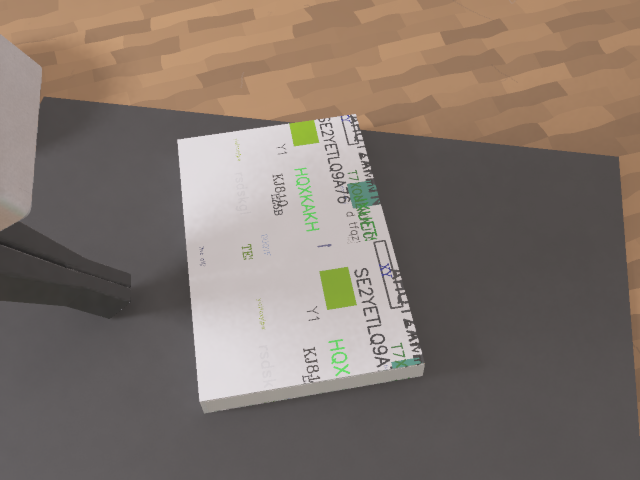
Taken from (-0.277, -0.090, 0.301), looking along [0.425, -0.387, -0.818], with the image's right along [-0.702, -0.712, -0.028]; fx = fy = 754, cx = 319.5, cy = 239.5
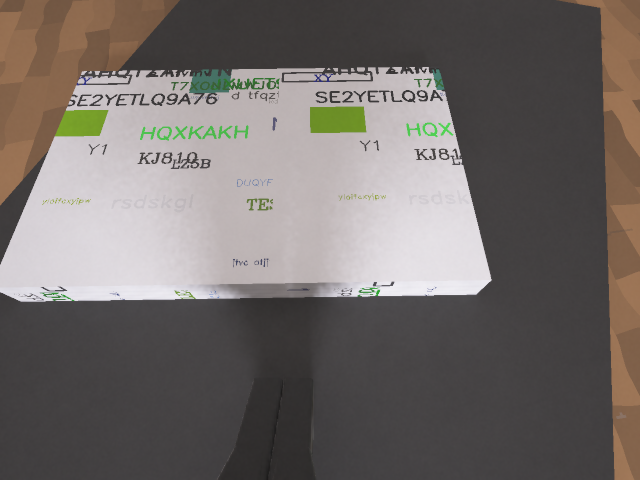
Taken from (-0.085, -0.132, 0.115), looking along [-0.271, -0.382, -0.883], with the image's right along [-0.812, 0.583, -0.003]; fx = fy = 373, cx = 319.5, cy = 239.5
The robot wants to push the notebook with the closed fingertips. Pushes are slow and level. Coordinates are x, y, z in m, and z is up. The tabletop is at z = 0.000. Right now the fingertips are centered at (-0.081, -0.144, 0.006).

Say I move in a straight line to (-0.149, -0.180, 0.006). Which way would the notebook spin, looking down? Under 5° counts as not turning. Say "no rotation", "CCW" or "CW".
CCW
